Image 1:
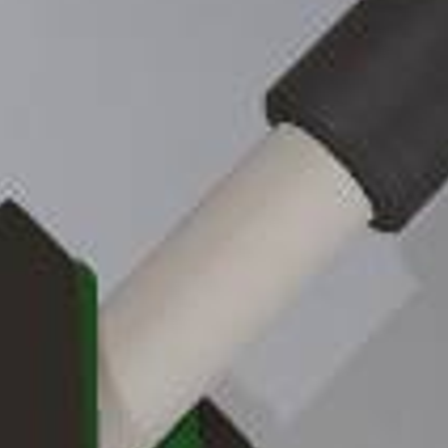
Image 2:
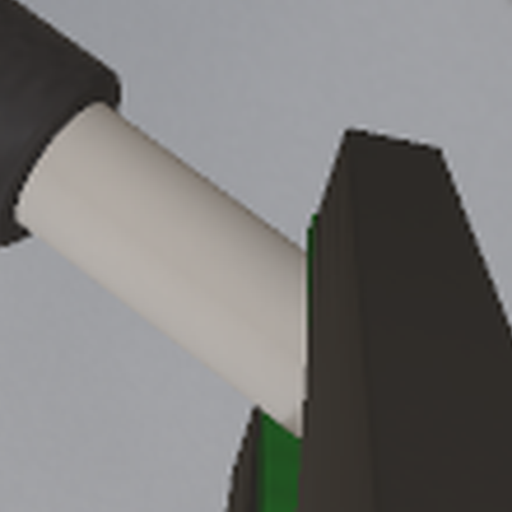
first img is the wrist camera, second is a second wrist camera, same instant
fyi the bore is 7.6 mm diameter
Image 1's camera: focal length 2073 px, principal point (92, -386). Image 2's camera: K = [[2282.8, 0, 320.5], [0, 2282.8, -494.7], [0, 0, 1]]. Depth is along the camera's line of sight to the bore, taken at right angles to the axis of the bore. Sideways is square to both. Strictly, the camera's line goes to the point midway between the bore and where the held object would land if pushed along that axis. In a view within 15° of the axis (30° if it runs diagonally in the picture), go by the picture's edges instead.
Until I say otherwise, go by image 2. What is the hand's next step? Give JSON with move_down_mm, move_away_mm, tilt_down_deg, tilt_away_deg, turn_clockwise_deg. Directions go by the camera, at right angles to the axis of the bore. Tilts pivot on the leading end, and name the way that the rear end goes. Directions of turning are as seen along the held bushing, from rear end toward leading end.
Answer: {"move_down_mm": 0.1, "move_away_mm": 0.1, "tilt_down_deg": 0, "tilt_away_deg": 0, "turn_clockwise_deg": 0}
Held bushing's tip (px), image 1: (325, 170)
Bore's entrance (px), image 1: (326, 167)
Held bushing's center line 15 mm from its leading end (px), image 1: (139, 361)
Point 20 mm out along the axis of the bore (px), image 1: (75, 425)
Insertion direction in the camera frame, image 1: [0.72, -0.62, 0.32]
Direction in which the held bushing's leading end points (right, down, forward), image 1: [0.72, -0.61, 0.32]
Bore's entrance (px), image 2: (60, 162)
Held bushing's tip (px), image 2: (63, 163)
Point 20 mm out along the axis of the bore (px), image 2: (369, 395)
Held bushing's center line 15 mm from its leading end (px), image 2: (292, 335)
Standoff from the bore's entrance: 0.2 mm
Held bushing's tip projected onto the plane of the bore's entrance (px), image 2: (60, 161)
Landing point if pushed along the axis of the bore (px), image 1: (327, 168)
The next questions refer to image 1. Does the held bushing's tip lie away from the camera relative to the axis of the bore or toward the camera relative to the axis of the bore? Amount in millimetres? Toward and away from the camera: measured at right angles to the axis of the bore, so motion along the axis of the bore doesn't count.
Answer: 0.0 mm
